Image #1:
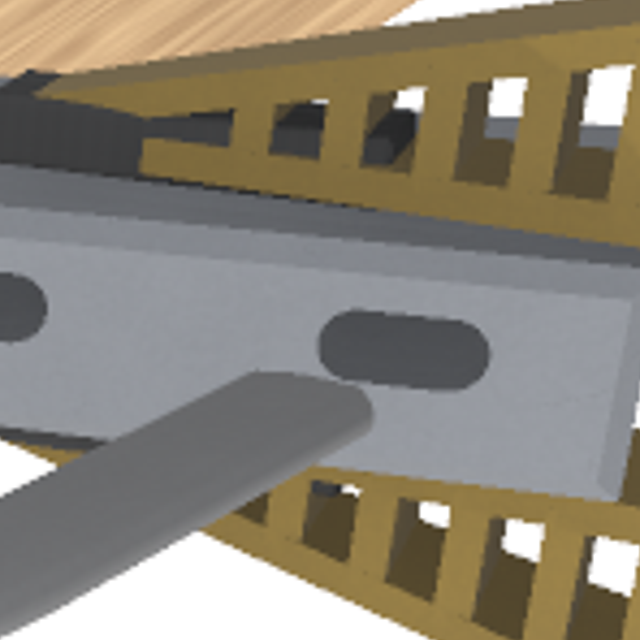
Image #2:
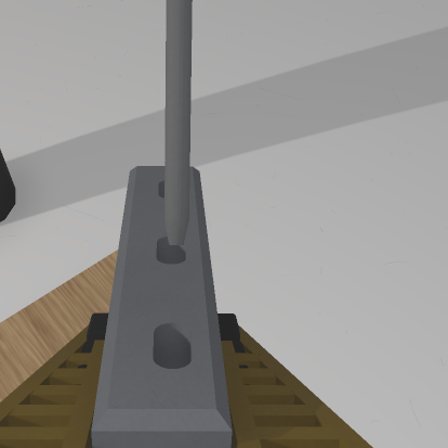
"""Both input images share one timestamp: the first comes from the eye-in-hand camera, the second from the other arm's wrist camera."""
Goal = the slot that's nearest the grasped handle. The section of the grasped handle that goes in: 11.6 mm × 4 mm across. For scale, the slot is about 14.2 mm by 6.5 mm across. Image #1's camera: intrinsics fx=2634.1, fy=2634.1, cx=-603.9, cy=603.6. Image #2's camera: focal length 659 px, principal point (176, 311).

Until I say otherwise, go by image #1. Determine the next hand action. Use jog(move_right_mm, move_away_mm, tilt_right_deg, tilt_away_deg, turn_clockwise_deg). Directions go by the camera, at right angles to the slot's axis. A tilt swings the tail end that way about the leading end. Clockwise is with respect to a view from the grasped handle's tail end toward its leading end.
jog(5.6, 0.7, 21, 1, 0)

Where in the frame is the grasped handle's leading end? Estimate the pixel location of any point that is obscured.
(326, 393)

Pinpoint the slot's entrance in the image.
(402, 350)

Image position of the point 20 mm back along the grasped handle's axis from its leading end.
(215, 452)

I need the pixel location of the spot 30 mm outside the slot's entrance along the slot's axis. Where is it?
(392, 461)

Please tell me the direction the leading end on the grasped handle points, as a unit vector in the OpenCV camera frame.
[0.67, -0.28, 0.69]

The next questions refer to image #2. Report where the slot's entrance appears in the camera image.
(172, 344)

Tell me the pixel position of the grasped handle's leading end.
(176, 243)

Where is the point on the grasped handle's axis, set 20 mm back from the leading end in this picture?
(177, 119)

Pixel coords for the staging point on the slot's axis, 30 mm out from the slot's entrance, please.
(173, 176)

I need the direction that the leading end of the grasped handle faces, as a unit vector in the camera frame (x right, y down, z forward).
[-0.01, 0.99, 0.17]

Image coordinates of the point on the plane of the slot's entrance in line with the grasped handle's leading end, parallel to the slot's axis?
(175, 327)

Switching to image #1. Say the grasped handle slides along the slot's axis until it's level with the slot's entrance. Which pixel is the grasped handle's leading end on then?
(335, 337)

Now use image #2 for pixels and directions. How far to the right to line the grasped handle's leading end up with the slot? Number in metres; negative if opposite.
-0.0005
